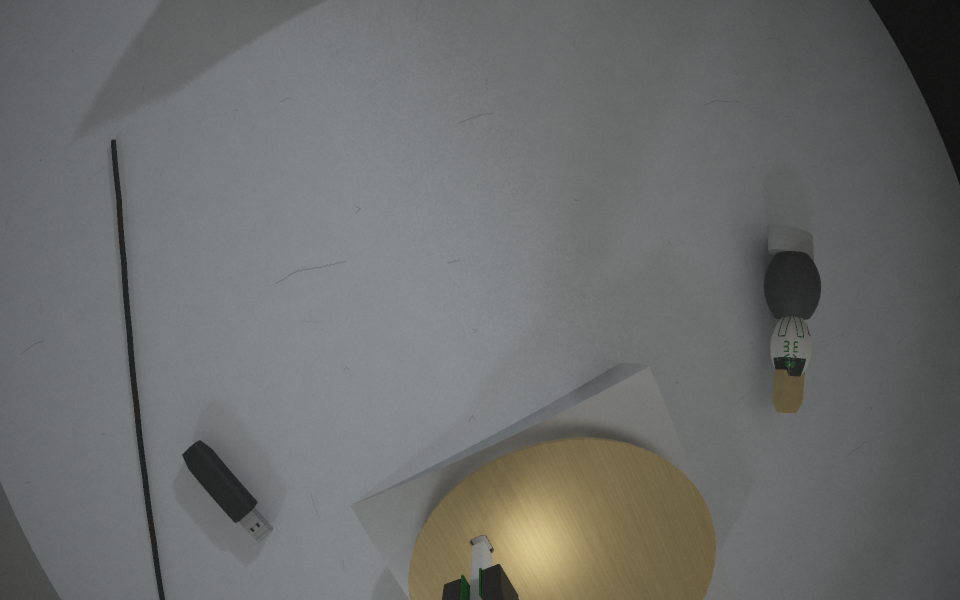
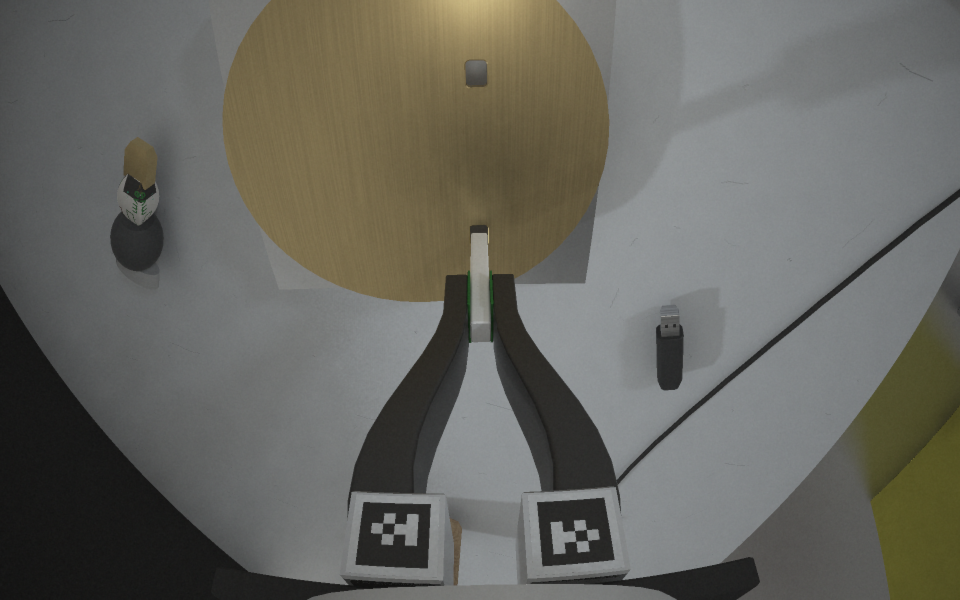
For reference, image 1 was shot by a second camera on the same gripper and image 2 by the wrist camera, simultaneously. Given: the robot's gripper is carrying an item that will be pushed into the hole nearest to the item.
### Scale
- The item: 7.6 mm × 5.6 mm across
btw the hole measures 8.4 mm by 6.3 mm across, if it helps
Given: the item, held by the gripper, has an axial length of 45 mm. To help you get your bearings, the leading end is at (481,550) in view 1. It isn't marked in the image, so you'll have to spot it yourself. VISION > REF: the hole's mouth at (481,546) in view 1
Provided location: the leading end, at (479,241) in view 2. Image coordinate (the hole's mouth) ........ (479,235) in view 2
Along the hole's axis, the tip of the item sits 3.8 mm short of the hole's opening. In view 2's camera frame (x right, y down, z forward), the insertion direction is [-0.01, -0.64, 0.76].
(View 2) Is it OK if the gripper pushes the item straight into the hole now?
Yes. It's lined up and straight, so push it straight in.
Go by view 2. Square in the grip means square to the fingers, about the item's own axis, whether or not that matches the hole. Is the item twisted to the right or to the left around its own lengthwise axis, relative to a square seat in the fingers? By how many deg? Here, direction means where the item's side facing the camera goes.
0 degrees
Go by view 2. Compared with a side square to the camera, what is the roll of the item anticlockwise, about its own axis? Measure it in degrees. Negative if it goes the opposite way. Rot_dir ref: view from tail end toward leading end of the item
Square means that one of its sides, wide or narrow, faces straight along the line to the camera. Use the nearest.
0
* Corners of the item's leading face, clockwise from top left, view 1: (470,545), (484,540), (493,555), (479,561)
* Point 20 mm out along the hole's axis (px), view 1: (481,573)
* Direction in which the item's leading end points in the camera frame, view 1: [0.00, 0.00, 1.00]
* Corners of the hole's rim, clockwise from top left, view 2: (469,225), (488,225), (488,245), (470,246)
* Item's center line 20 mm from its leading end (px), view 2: (479,276)
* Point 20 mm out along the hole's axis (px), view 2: (479,269)
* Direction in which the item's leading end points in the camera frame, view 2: [-0.01, -0.64, 0.76]
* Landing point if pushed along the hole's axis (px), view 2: (479,235)
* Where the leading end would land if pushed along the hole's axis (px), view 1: (481,546)
